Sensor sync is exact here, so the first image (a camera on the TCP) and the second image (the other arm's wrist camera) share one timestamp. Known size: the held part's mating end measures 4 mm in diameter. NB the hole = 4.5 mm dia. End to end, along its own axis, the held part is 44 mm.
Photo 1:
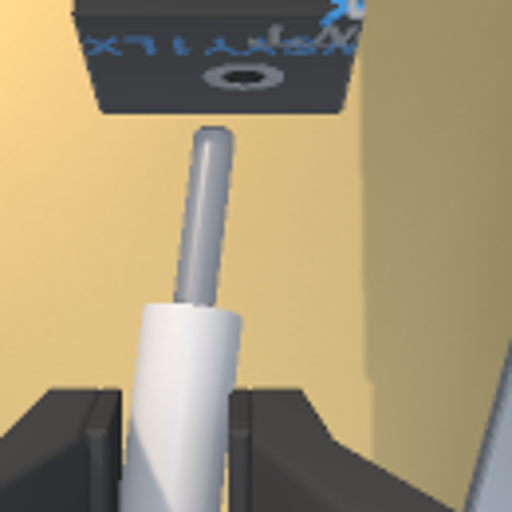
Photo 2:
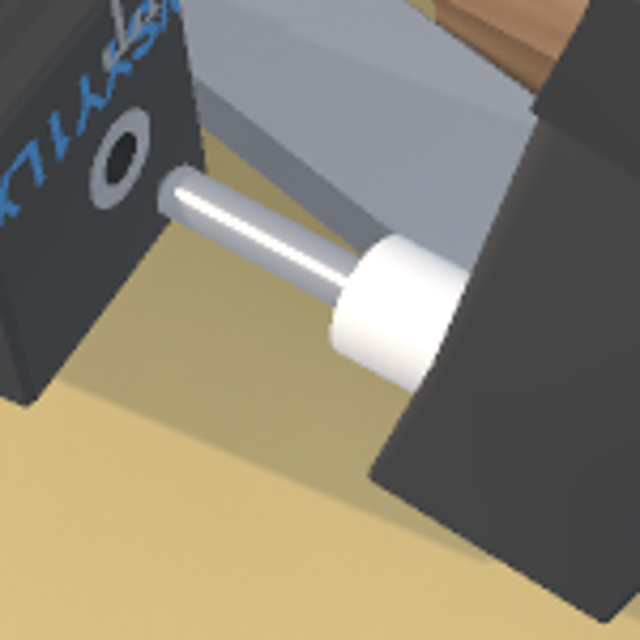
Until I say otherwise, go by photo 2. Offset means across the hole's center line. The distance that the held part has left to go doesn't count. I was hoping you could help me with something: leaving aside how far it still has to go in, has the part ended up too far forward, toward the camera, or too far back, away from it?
forward

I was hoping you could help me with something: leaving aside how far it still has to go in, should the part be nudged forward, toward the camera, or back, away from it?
back

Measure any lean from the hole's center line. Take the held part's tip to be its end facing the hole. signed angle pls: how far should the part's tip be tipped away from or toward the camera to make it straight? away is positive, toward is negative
-3°

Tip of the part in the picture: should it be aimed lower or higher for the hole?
lower

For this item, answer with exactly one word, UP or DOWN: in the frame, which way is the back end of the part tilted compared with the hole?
DOWN
